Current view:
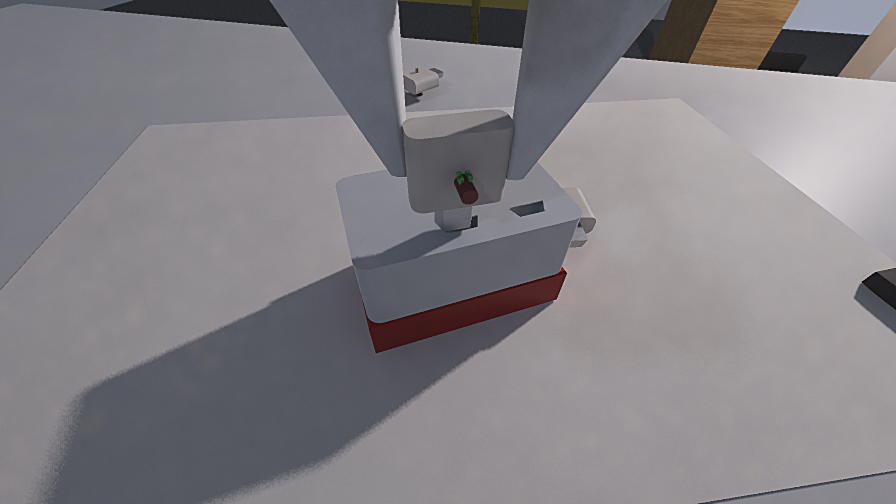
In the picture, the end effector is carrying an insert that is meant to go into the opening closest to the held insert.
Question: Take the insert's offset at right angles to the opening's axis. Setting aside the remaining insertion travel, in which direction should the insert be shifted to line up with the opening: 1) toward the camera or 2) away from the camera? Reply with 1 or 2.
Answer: 2
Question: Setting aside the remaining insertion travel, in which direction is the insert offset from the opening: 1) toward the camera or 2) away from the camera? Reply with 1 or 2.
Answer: 1
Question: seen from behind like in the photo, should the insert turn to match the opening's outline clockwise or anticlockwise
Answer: anticlockwise
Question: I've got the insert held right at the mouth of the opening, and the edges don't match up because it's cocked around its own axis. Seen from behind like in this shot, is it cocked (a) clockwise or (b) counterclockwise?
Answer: a
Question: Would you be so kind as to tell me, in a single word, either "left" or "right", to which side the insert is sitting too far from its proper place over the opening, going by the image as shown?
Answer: left
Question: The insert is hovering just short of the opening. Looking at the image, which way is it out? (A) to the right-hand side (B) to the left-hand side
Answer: B
